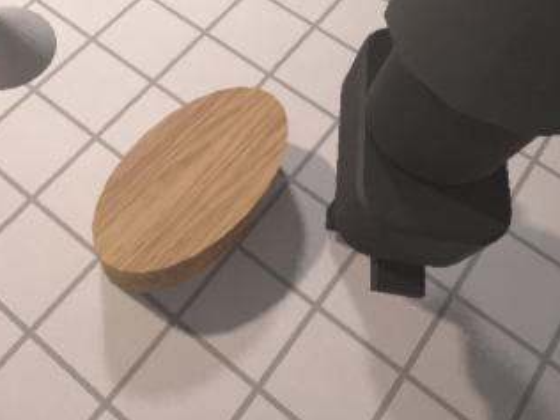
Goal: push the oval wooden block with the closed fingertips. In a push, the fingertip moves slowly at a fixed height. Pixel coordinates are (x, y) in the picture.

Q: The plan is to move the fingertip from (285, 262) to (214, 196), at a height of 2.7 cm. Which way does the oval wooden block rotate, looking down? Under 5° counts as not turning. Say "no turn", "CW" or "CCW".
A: no turn
